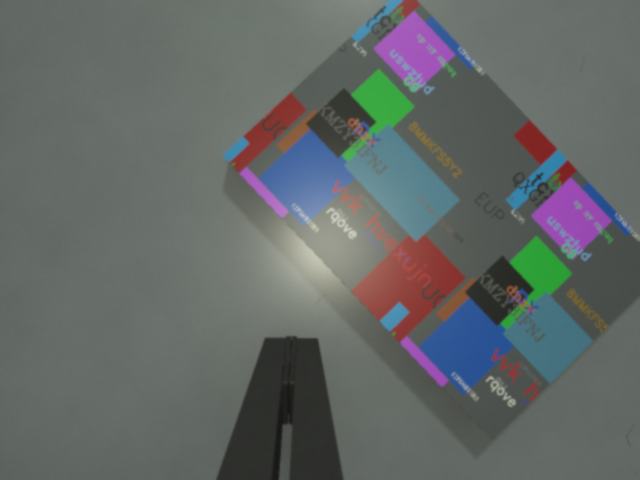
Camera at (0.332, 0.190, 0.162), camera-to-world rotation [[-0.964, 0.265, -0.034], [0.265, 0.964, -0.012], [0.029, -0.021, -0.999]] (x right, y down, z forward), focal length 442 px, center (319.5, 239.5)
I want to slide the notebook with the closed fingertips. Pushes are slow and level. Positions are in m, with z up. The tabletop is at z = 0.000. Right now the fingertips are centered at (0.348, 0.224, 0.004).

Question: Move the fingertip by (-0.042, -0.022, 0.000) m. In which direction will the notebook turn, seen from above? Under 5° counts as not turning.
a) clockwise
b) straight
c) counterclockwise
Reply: b

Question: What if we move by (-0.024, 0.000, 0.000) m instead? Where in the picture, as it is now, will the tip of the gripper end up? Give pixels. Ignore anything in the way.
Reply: (357, 336)
